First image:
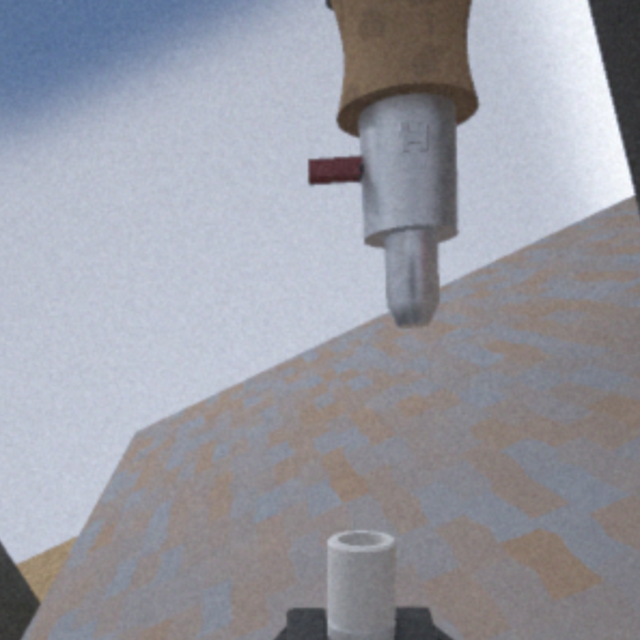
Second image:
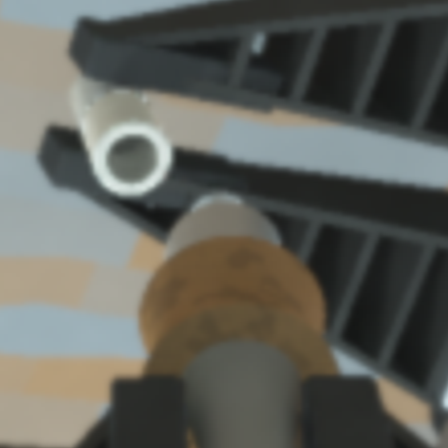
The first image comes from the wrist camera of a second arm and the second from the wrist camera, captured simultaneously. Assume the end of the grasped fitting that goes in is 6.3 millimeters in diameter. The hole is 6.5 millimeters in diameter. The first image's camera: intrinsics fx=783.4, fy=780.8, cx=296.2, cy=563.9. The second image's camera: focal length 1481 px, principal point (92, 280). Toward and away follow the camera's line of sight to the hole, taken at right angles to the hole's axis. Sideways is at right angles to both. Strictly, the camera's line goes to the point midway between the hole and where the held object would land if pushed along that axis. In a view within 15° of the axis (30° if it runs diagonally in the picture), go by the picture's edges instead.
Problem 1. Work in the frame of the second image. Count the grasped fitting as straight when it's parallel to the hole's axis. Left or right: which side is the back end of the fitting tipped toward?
Left

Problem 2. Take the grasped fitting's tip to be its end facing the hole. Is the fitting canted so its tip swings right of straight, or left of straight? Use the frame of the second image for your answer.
Right

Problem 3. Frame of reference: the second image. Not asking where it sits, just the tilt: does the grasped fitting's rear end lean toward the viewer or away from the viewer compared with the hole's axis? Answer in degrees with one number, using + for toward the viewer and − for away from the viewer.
+3.9

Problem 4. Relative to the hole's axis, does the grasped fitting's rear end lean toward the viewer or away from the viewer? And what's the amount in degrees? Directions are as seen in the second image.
Toward, 3.9°

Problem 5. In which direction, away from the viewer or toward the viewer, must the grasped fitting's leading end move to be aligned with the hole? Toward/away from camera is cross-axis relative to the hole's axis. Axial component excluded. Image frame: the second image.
Away
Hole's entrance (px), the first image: (362, 539)
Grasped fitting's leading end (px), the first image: (413, 325)
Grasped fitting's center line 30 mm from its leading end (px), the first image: (404, 54)
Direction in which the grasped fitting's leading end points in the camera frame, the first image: [0.06, 0.99, 0.16]
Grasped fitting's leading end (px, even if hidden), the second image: (218, 212)
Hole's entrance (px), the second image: (132, 159)
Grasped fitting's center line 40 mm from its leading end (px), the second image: (243, 417)
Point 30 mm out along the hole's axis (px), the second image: (178, 267)
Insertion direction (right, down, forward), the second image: [-0.13, -0.44, 0.89]
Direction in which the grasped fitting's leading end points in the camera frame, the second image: [0.03, -0.44, 0.90]
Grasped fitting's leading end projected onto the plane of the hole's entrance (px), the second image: (170, 120)
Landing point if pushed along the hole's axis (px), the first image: (407, 544)
